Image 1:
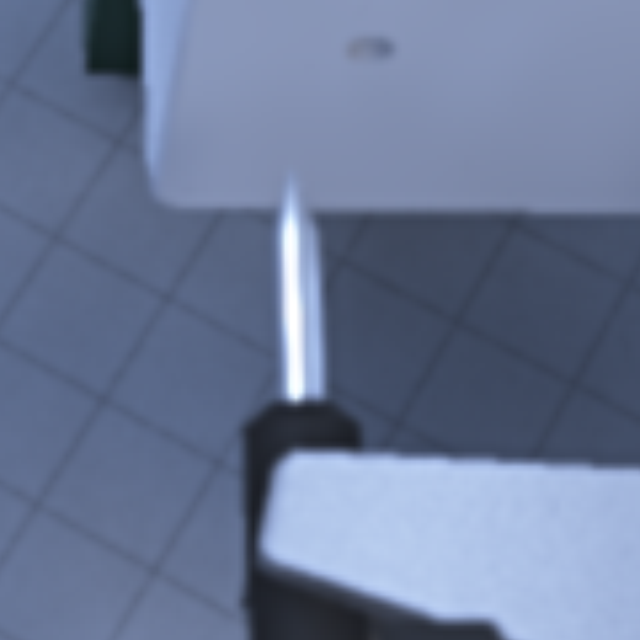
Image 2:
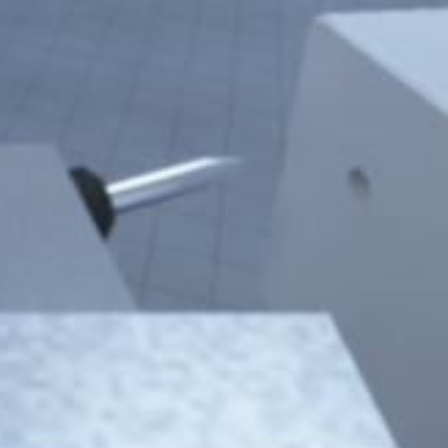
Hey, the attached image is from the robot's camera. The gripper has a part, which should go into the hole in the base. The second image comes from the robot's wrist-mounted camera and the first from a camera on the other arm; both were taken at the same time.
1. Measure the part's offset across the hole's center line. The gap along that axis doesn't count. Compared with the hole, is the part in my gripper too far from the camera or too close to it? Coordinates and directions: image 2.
It's too far from the camera.

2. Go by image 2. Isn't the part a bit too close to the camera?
No

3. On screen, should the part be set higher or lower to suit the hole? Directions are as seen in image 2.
lower

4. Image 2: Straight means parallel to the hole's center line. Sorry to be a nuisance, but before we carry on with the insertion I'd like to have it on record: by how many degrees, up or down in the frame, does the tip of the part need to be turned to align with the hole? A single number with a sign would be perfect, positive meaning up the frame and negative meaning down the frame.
-10°

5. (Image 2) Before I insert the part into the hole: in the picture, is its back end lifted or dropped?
Dropped

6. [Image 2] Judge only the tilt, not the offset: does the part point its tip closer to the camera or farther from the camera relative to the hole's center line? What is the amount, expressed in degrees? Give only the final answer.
6° closer
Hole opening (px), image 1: (369, 49)
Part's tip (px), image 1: (292, 170)
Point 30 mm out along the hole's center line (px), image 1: (392, 357)
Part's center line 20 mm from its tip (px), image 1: (300, 395)
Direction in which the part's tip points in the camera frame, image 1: [0.00, -0.97, 0.23]
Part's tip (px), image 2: (247, 160)
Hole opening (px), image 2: (358, 186)
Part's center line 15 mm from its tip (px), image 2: (146, 189)
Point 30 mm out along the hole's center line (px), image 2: (151, 206)
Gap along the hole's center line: 0.012 m
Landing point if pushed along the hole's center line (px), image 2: (325, 153)
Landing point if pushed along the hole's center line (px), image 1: (284, 48)
